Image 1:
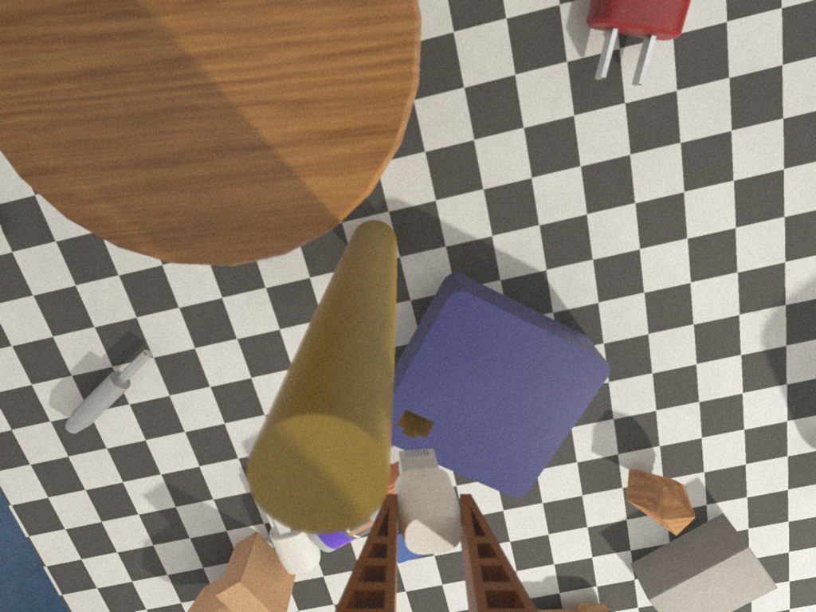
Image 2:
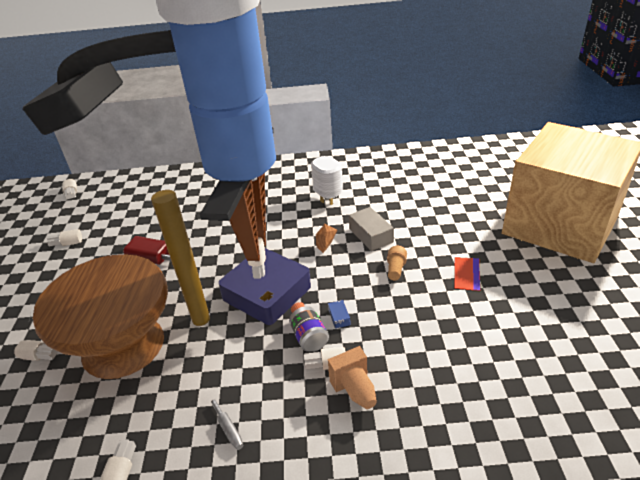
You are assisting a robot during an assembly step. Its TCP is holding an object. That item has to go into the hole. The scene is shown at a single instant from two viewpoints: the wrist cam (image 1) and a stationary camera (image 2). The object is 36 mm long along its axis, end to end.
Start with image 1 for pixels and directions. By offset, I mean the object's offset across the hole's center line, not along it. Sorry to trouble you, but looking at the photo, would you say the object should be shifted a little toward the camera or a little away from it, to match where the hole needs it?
away
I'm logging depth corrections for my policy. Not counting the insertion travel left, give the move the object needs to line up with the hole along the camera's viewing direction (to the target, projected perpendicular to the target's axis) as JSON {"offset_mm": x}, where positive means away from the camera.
{"offset_mm": 3.5}
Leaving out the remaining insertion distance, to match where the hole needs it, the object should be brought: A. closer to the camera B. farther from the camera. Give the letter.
B
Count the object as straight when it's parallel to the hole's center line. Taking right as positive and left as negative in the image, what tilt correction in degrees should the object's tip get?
7°
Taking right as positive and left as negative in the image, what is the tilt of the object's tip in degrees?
-7°
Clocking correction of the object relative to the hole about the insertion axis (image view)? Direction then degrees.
CW 27 deg
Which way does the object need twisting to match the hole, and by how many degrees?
Clockwise, 27°
